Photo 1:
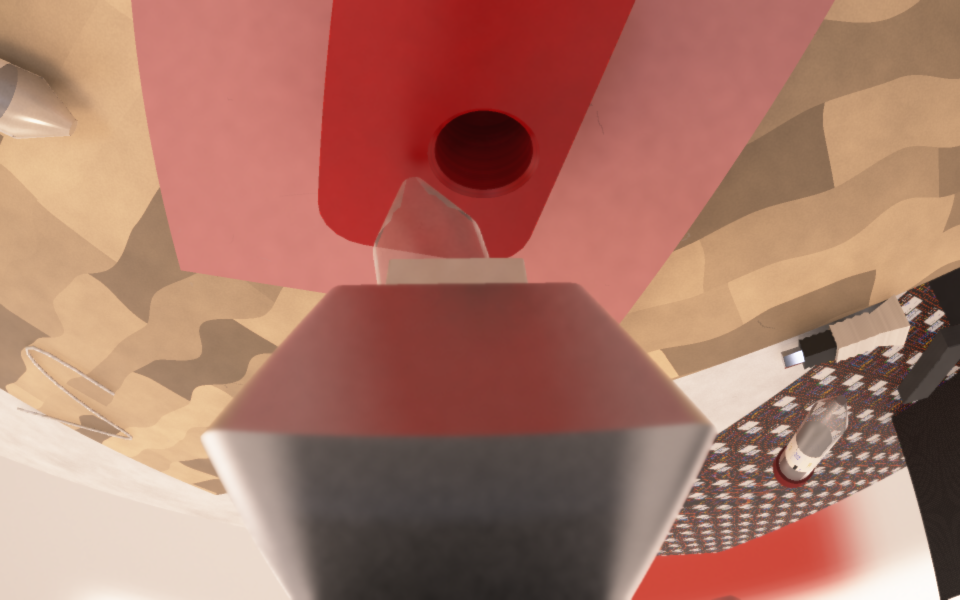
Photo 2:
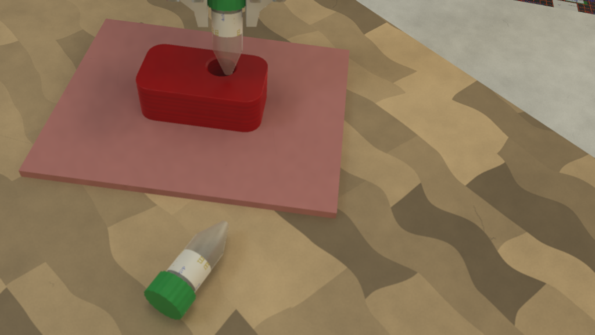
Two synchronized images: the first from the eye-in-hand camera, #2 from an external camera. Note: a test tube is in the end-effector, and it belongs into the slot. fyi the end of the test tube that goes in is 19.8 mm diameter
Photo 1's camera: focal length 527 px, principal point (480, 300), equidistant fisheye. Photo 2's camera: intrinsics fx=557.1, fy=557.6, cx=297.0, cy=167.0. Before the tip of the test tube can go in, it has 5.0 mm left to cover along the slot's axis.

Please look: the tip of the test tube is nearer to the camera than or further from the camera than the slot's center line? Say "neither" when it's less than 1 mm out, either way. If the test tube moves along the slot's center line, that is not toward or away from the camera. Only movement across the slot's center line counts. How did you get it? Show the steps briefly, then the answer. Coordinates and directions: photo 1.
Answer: Photo 1: tip at (413, 186), slot at (483, 156)
Photo 2: tip at (228, 73), slot at (221, 65)
Let g be the gap along the axis, d the offset away from photo 1's camera, and s the offset to the right in photo 1
s ≈ -13.9 mm
In photo 1 it looks 5.9 mm out along the axis: 0.59 g + 0.81 d + 0.09 s = 5.9
In photo 2 it looks -5.2 mm out along the axis: 0.77 g - 0.05 d + 0.63 s = -5.2
Solving: g = 5.0 mm, d = 5.2 mm
Answer: further
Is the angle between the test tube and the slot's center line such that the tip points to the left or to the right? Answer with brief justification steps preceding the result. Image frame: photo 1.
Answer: Tip at (413, 186)
10 mm back along its center line: (420, 219)
If it were straight, that would be at (408, 219)
The difference has a component of 12.4 px to the right
At about 5.26 px/mm, that's 12.4 / 5.26 = 2.4 mm
Its tail end leans asin(2.4 / 10) = 14° that way, so its tip points to the left
Answer: left
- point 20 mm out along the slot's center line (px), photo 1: (484, 222)
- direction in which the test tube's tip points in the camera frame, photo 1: [-0.24, -0.77, 0.60]
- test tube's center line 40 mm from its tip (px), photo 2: (226, 17)
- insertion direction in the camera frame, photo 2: [-0.07, 0.65, 0.76]
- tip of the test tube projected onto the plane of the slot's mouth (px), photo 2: (228, 79)
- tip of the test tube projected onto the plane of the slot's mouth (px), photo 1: (415, 171)
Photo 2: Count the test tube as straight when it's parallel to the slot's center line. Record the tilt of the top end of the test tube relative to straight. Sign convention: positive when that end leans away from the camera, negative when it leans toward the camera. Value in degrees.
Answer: 14°
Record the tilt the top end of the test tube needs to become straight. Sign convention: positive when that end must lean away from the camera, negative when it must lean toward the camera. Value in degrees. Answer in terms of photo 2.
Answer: -14°
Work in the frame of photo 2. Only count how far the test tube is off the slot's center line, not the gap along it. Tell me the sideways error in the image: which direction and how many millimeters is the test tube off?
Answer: Right, 4.3 mm
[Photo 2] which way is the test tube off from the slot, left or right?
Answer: right
